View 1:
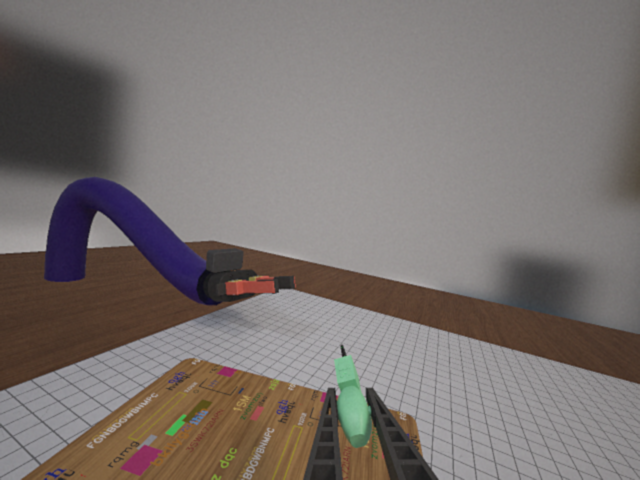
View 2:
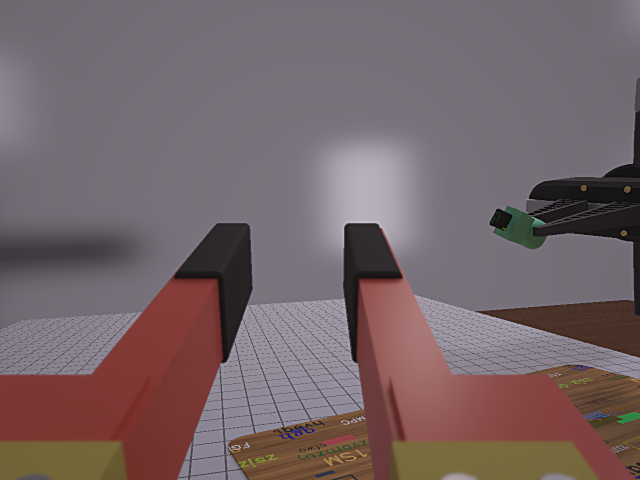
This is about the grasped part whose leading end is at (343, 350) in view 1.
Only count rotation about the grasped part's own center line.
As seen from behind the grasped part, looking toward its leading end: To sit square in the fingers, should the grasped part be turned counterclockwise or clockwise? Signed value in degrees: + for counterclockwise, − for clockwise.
-17
